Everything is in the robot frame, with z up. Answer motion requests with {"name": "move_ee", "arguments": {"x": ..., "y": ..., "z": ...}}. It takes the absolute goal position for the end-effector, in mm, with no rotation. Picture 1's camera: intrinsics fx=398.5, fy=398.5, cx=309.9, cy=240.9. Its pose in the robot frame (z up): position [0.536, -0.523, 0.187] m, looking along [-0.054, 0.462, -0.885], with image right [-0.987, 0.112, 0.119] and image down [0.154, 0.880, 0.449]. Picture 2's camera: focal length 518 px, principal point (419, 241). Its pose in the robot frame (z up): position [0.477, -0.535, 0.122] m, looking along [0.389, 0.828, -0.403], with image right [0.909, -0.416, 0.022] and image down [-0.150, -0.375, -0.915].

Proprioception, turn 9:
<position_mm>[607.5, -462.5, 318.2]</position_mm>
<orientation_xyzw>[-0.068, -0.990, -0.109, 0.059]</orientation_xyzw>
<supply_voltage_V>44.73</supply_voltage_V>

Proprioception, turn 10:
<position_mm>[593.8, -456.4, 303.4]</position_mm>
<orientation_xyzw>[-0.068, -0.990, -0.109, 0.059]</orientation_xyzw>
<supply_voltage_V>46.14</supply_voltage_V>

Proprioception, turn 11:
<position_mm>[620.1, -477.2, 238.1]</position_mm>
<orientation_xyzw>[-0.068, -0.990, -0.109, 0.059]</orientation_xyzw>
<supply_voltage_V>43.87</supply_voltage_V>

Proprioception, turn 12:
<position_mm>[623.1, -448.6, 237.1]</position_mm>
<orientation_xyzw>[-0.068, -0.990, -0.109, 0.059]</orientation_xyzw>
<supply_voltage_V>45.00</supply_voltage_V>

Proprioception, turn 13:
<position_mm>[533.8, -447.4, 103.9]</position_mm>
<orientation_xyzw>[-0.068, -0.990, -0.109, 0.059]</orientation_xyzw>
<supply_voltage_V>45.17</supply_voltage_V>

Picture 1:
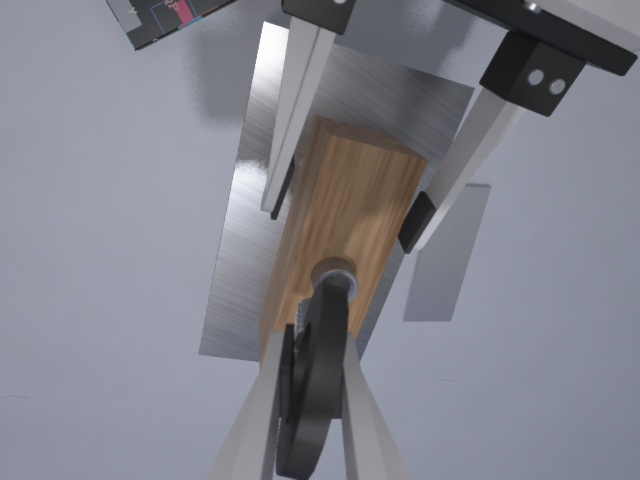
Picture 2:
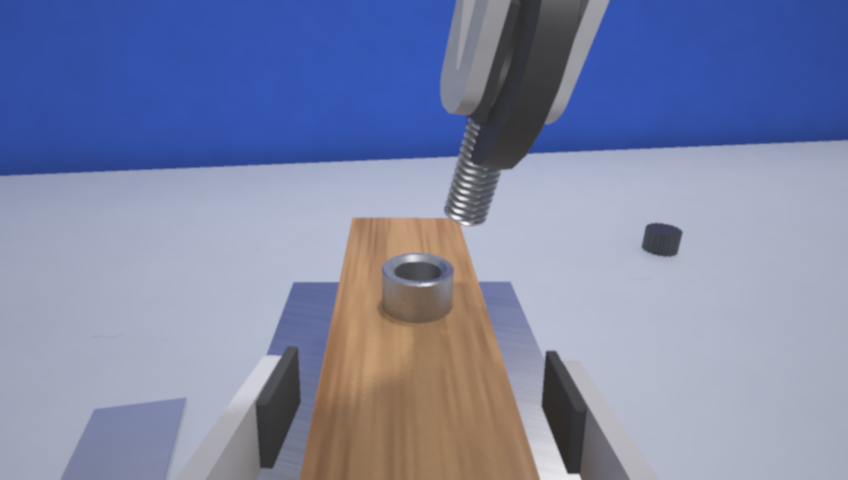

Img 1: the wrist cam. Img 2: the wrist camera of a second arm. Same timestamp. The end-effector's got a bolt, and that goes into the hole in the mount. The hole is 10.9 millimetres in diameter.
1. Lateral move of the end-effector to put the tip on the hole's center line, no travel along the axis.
{"name": "move_ee", "arguments": {"x": 523.4, "y": -445.9, "z": 103.9}}
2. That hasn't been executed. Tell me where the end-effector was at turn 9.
[607.5, -462.5, 318.2]
